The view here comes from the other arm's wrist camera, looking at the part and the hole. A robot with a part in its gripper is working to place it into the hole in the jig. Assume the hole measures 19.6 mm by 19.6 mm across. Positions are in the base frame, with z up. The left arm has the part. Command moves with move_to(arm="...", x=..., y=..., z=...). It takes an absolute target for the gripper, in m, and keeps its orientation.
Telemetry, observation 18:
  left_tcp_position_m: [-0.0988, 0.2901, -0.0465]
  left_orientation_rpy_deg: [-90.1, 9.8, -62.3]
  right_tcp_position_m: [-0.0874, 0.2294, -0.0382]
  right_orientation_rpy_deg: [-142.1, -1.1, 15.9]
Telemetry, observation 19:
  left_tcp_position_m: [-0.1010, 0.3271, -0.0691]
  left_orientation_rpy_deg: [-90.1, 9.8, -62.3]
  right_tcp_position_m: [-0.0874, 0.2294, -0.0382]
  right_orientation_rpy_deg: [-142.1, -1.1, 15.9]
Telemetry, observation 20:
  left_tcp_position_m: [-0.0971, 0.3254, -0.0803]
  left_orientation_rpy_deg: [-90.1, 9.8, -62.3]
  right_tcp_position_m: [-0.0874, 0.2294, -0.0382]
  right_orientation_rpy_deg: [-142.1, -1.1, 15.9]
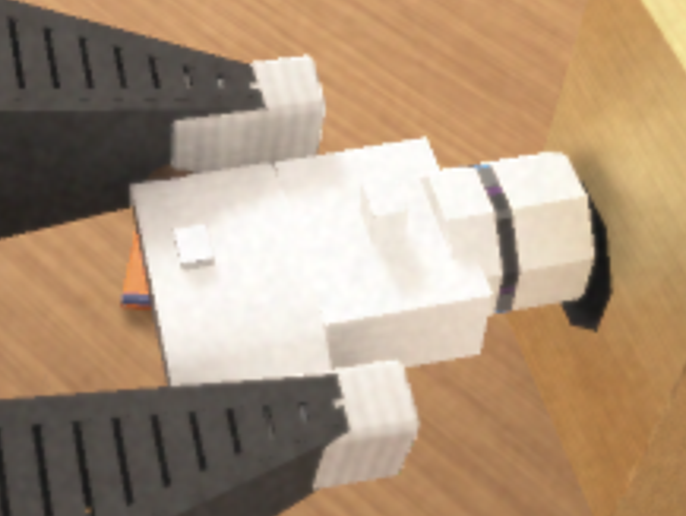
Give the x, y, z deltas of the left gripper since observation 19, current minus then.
[0.0039, -0.0017, -0.0112]
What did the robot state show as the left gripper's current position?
[-0.0971, 0.3254, -0.0803]
